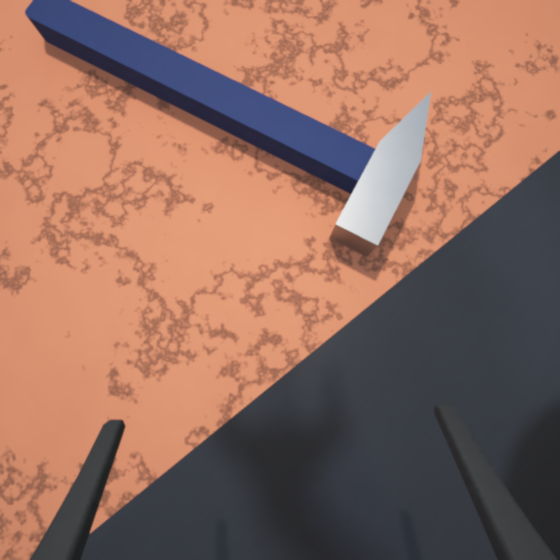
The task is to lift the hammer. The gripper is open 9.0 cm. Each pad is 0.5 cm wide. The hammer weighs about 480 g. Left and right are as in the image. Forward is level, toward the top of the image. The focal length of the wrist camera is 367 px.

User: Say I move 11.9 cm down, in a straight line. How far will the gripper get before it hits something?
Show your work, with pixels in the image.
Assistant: Path of the gripper's tip: [280, 415] to [278, 380]
Height above the table: 10.8 cm to -1.1 cm
After 10.7 cm, a finger hits the table at [199, 387].
Answer: About 10.7 cm

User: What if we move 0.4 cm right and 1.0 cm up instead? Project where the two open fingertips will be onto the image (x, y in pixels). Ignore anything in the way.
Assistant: [123, 430] and [462, 414]

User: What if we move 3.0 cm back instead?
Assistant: [116, 538] and [442, 521]

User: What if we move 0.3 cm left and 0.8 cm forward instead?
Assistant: [116, 394] and [422, 380]

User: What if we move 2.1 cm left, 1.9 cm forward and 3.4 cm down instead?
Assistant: [108, 355] and [340, 344]

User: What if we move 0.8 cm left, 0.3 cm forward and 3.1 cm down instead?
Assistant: [138, 398] and [379, 387]

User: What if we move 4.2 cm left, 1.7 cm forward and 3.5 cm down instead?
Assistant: [56, 359] and [287, 348]

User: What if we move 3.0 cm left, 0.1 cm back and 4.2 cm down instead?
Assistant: [92, 403] and [317, 393]
